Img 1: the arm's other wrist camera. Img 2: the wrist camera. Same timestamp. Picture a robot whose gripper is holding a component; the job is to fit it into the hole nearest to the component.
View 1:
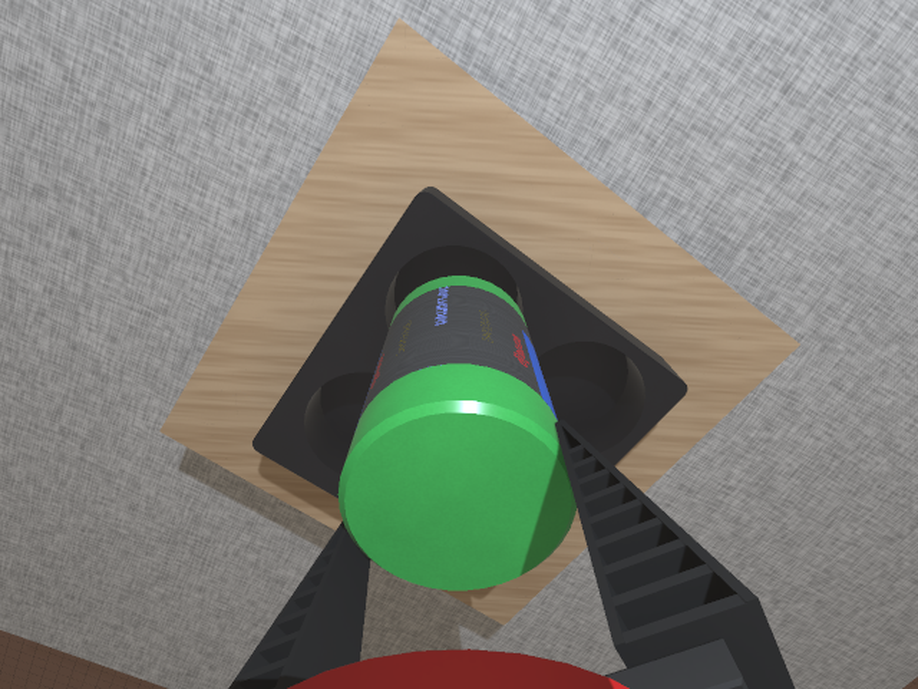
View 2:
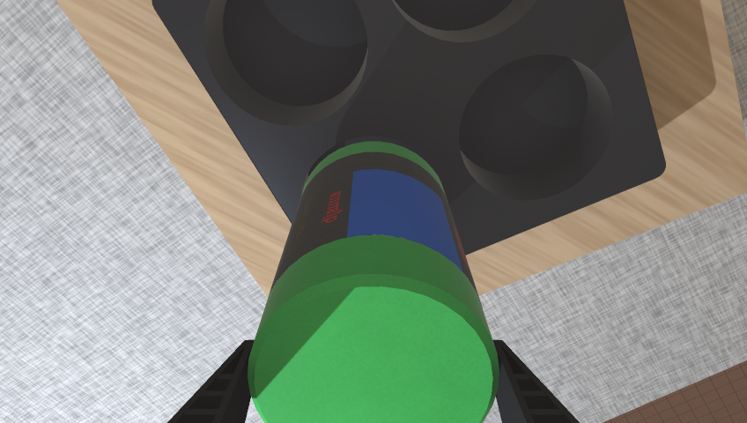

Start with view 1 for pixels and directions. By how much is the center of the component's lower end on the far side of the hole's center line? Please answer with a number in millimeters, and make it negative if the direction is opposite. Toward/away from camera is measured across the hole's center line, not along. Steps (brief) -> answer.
View 1: leading end at [458, 341], hole at [453, 314]
View 2: leading end at [373, 209], hole at [372, 204]
Let g be the gap along the axis, d the offset away from view 1's camera, and s the offset to the right in view 1
s ≈ 3.2 mm
In view 1 it looks 11.4 mm out along the axis: 0.31 g + 0.95 d - 0.02 s = 11.4
In view 2 it looks 2.5 mm out along the axis: 0.44 g - 0.76 d - 0.48 s = 2.5
Solving: g = 19.2 mm, d = 5.8 mm
=> +5.8
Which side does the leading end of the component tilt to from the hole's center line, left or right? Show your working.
Leading end at [458, 341]
50 mm back along its center line: [458, 398]
If it were straight, that would be at [454, 392]
The difference has a component of 4.1 px right
At about 2.87 px/mm, that's 4.1 / 2.87 = 1.4 mm
Its back end leans asin(1.4 / 50) = 2° that way, so its leading end points left
=> Left
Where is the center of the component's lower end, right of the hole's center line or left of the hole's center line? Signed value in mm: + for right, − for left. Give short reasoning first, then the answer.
Leading end at [458, 341], hole at [453, 314]
Gap along the axis ≈ 19.1 mm
Pushed straight in, it lands at [459, 326]
Its miss has a component of 6.8 px right
Scale that way ≈ 2.12 px/mm
Offset = 6.8 / 2.12 = 3.2 mm
=> +3.2
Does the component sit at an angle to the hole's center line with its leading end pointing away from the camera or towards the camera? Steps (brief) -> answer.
If it were straight, the component would be seen about 21° from end-on
It's seen about 24° from end-on
Its back end leans 24 - 21 = 3° away from the camera, so its leading end points towards the camera
=> Towards
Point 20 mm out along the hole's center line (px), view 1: [452, 328]
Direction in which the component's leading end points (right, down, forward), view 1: [0.00, -0.41, 0.91]
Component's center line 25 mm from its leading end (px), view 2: [373, 236]
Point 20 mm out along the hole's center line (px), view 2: [372, 225]
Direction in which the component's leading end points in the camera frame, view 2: [0.00, -0.41, 0.91]
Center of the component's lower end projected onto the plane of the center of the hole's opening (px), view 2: [373, 190]
